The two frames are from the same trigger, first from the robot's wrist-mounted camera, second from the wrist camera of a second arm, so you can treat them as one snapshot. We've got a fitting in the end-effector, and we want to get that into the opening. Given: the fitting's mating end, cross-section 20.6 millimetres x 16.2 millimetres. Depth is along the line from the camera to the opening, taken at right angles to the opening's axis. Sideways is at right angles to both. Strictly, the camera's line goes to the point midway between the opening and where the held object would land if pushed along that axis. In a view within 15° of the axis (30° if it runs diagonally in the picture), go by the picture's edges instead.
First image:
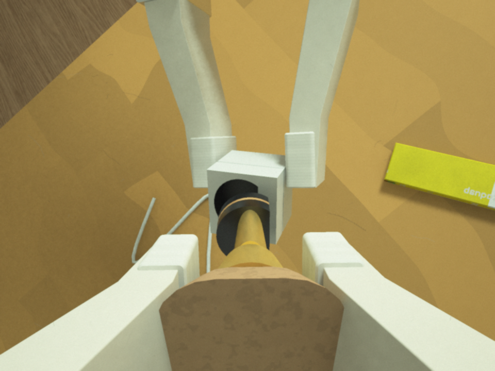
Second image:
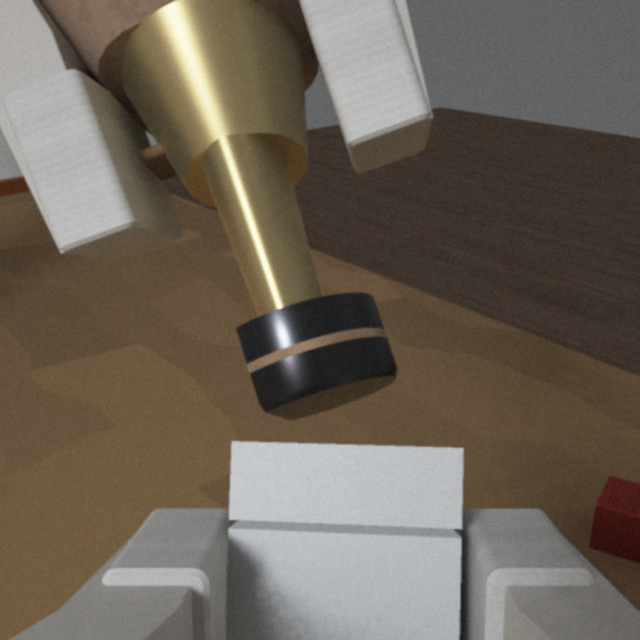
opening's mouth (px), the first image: (241, 207)
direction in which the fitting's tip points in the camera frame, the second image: [0.31, 0.95, -0.11]
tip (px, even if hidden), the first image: (249, 219)
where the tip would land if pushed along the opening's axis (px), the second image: (320, 444)

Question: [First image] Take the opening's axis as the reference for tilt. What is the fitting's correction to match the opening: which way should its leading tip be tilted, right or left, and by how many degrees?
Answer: Right, 17 degrees

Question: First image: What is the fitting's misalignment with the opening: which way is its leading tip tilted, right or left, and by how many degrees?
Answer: Left, 17 degrees
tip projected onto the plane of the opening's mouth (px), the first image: (254, 212)
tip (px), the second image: (321, 402)
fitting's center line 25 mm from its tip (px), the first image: (250, 265)
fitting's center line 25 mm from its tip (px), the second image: (262, 218)
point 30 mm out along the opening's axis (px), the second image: (364, 202)
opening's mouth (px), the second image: (357, 445)
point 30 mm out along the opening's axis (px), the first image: (202, 253)

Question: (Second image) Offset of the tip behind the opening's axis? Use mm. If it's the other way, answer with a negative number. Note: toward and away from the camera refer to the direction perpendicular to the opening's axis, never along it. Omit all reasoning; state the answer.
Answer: 1.9

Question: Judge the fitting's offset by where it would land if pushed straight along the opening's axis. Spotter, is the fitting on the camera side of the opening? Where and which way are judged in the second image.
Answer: No

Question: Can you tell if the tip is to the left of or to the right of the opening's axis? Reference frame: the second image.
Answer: left
